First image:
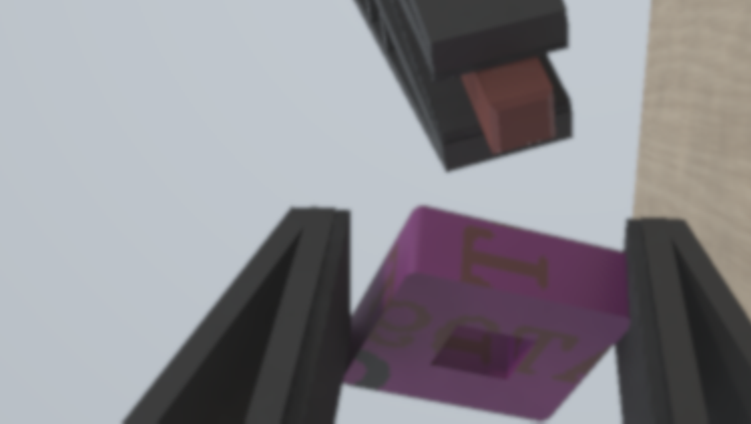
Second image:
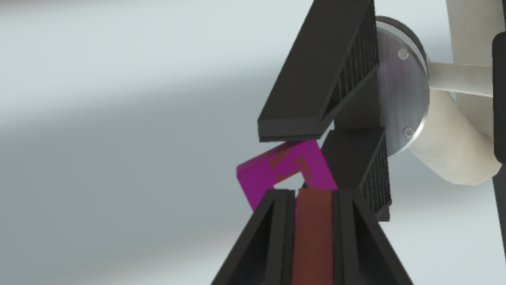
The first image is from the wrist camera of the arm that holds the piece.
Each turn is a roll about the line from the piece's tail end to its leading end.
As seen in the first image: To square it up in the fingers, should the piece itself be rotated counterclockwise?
yes
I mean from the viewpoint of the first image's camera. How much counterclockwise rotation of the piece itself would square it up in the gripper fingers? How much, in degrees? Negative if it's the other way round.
19.0
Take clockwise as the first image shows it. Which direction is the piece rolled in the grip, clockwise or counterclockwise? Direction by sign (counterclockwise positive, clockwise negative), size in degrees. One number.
-19.0
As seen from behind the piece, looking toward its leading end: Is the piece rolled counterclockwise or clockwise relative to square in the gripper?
clockwise
